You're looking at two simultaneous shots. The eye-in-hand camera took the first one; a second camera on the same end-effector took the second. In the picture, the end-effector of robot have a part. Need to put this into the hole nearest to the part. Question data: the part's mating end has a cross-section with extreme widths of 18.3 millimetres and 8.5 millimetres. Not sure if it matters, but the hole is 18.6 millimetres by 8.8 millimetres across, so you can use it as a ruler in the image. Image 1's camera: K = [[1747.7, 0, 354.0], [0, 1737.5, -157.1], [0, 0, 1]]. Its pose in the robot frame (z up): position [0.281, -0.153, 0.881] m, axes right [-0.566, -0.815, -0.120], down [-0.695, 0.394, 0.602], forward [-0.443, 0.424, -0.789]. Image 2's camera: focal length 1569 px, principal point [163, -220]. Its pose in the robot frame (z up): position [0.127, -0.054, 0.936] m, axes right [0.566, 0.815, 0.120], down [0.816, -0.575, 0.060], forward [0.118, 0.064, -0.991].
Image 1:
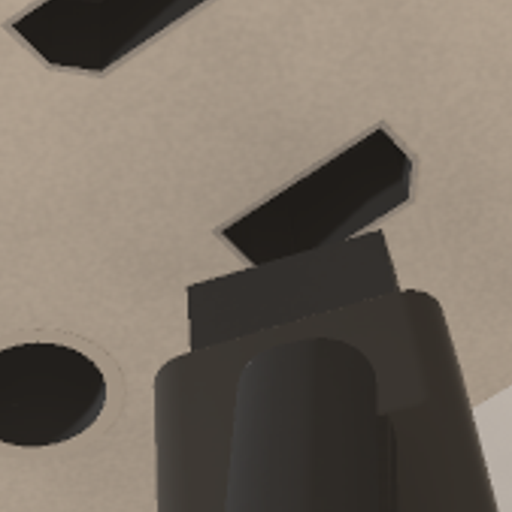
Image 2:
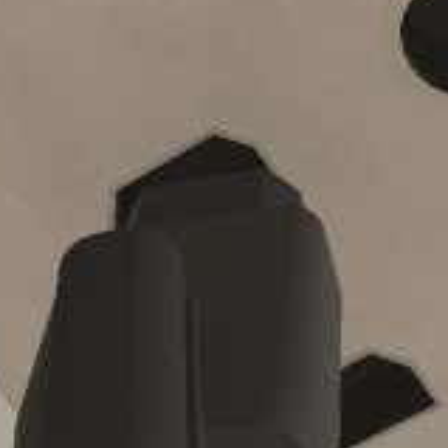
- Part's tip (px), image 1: [296, 291]
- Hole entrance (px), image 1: [326, 207]
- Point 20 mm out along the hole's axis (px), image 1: [355, 357]
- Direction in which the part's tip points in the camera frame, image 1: [-0.12, -0.40, 0.91]
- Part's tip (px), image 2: [214, 211]
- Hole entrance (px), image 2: [187, 194]
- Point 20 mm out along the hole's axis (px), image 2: [162, 296]
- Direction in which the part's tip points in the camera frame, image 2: [0.12, -0.29, 0.95]
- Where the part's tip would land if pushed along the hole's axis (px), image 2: [222, 174]
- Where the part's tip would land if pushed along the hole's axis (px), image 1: [287, 233]
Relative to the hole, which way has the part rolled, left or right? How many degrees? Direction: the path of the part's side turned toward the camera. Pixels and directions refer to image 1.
Right, 20°
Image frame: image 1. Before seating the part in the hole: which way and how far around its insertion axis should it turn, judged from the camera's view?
counterclockwise 20°
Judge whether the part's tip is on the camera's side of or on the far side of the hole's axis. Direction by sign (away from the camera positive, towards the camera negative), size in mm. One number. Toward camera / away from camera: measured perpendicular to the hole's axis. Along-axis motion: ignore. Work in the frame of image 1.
2.2
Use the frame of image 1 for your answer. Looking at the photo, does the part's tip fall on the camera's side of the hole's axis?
No
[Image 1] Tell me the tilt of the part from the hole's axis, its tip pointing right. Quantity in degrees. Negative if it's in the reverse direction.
0
